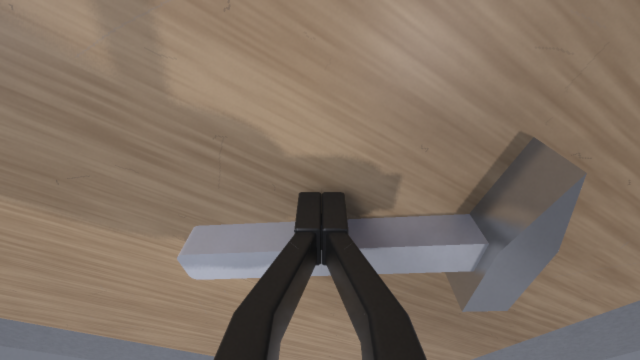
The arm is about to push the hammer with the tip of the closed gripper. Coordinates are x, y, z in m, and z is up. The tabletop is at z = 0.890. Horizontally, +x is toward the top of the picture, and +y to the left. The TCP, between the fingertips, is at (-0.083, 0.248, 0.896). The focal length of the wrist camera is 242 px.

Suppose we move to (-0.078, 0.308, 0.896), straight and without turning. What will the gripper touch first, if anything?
Nothing

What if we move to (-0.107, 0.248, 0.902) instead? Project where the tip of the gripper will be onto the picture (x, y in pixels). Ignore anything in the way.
(321, 252)

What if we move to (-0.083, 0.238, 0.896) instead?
(342, 210)
